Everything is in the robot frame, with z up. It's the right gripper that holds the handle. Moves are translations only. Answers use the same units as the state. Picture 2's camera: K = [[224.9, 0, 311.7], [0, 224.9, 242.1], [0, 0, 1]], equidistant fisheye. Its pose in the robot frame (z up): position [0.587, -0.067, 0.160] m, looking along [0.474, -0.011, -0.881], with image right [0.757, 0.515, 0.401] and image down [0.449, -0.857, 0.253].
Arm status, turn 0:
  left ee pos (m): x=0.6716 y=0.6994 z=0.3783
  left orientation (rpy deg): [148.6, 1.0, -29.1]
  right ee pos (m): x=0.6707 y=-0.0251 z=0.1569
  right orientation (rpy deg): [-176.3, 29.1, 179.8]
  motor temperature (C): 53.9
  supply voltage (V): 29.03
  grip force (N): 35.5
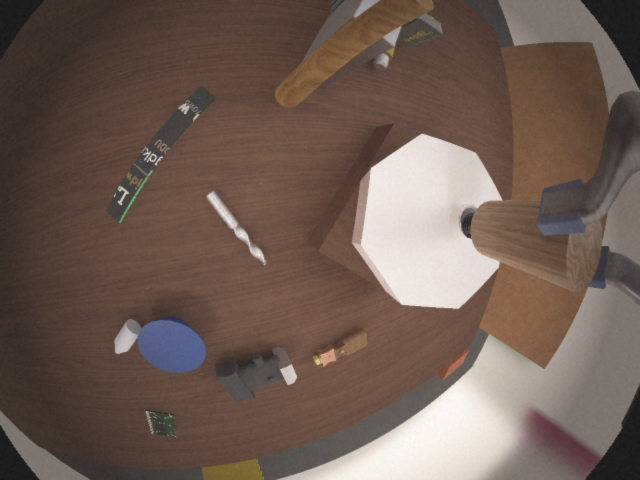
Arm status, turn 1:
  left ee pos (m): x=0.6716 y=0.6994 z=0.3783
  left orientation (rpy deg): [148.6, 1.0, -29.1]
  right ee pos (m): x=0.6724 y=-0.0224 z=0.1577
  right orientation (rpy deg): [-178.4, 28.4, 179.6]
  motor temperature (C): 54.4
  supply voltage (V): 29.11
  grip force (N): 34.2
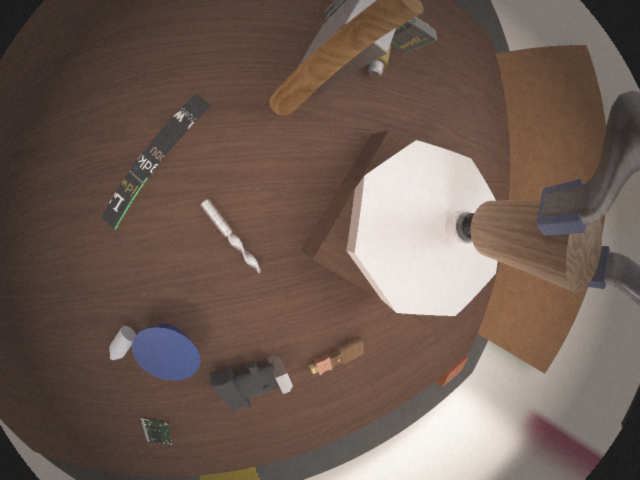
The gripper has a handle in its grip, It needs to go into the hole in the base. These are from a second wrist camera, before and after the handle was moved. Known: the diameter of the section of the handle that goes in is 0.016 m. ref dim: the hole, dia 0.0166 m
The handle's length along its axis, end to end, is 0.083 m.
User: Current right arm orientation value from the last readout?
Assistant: [-178.4, 28.4, 179.6]
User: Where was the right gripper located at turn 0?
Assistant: x=0.6707 y=-0.0251 z=0.1569
